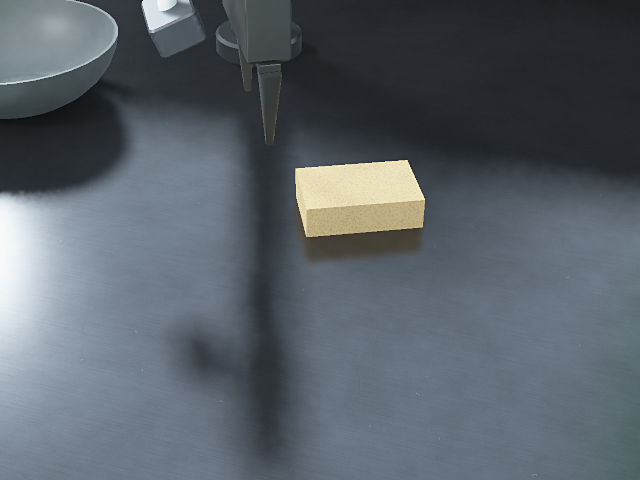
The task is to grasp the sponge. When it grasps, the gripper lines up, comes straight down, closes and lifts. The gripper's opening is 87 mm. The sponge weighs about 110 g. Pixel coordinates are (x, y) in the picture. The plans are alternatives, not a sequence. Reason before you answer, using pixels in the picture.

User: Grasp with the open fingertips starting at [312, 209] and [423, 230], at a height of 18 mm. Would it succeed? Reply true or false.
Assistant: Way in: a finger hits the sponge at [312, 199].
Answer: false

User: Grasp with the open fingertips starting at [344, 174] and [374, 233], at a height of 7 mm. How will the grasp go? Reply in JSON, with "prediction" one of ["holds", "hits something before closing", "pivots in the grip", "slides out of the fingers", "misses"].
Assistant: Way in: clear.
The fingers overlap it by 18 mm from their tips.
Width at the pads: 59 mm
Once gripped, the pads press on it about 5° from head-on.
Weight: about 110 g
Center of mass: [358, 197], 2 mm horizontally from the middle of where it's gripped
The pads can hold that.
Answer: {"prediction": "holds"}
